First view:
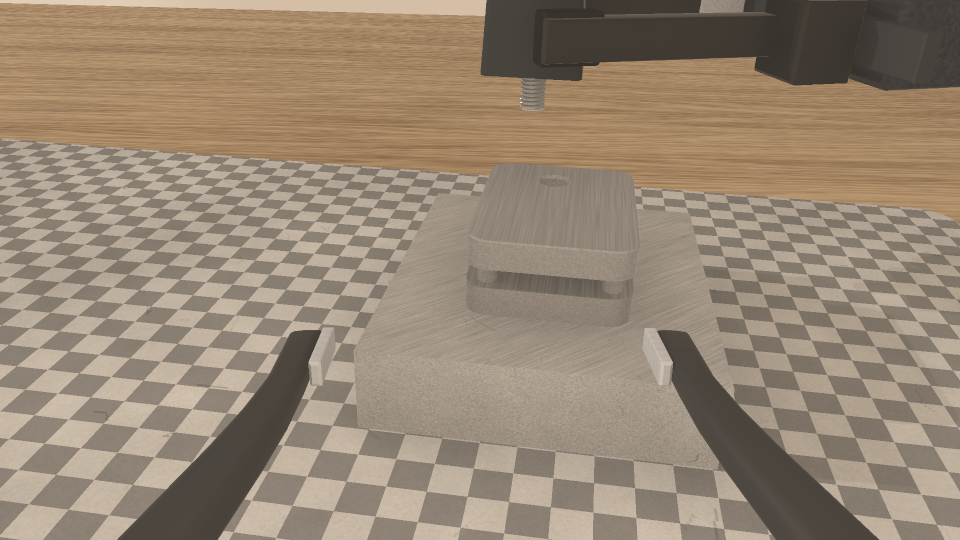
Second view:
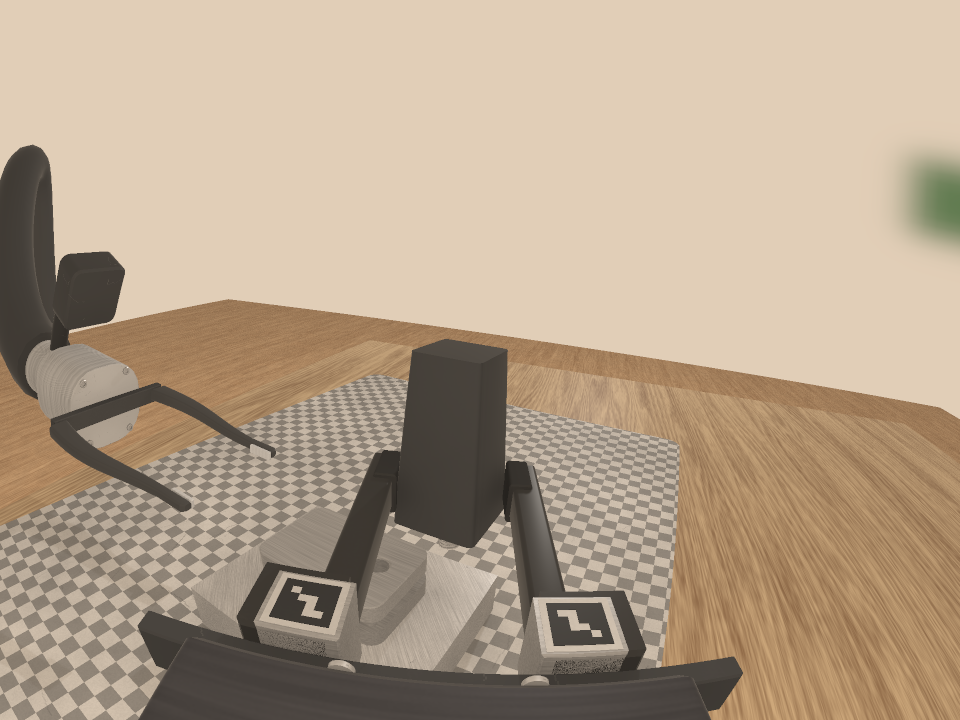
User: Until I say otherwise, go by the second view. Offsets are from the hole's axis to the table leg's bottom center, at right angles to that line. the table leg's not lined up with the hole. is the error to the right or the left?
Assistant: to the right
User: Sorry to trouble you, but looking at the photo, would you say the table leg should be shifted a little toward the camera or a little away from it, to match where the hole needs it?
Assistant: away
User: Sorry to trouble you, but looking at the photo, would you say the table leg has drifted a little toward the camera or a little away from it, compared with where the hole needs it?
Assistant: toward
